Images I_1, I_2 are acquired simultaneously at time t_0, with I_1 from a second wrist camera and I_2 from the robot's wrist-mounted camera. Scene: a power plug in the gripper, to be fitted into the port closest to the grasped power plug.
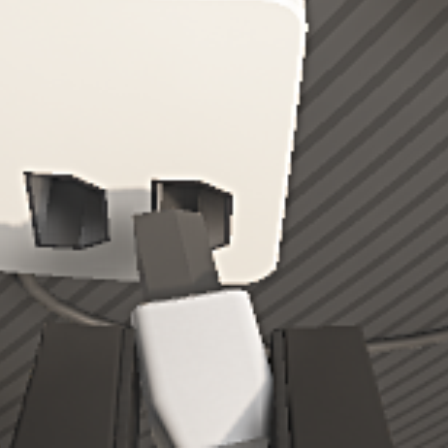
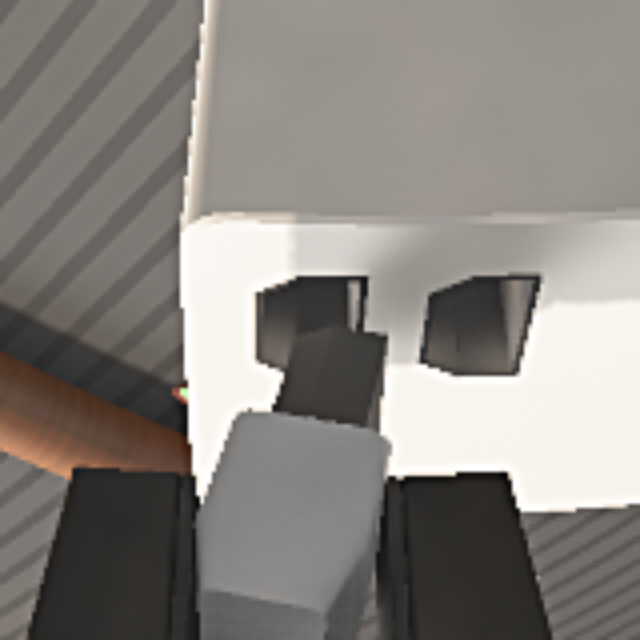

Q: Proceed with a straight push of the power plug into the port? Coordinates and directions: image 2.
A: Not yet. Swing the power plug's back end 12° right and 8° farther from the camera, pivoting on its tip. Move the power plug 3 mm left and 2 mm closer to the camera. Then push it straight in.
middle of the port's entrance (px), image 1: (191, 219)
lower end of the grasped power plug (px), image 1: (168, 237)
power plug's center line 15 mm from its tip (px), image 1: (191, 337)
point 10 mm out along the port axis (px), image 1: (190, 278)
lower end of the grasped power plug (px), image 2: (339, 378)
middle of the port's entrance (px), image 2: (309, 329)
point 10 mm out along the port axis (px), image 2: (309, 410)
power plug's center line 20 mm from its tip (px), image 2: (293, 534)
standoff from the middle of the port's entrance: 5 mm
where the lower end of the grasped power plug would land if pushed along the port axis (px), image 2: (338, 341)
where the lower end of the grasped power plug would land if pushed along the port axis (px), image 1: (169, 210)
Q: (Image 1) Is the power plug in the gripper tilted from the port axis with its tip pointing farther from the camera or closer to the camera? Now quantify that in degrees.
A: 7° closer
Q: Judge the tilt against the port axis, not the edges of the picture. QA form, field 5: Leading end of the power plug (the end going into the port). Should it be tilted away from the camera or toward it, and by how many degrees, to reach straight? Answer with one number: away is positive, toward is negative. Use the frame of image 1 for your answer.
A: 7°
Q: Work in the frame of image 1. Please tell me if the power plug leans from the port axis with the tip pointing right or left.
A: left
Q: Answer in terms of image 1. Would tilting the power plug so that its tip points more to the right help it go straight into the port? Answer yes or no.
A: yes
